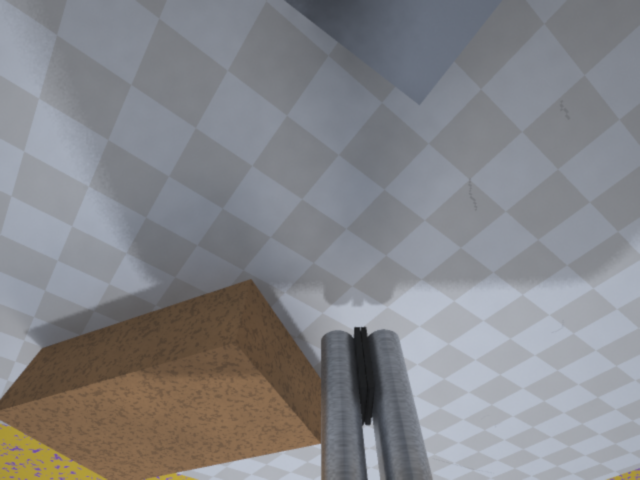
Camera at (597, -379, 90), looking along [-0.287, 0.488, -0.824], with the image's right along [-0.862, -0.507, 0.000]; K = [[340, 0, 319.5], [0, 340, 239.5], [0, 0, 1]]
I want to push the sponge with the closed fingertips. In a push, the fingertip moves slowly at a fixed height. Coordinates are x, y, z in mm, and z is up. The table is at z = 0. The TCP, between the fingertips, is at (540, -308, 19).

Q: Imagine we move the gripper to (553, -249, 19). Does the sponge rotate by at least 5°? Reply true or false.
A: true
